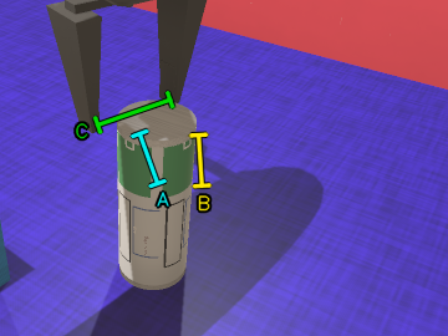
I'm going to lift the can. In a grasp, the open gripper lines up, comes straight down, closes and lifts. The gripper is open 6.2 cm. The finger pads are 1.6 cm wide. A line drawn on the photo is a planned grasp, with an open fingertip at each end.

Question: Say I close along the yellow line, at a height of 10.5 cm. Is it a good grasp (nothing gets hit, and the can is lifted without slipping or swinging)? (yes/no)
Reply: no
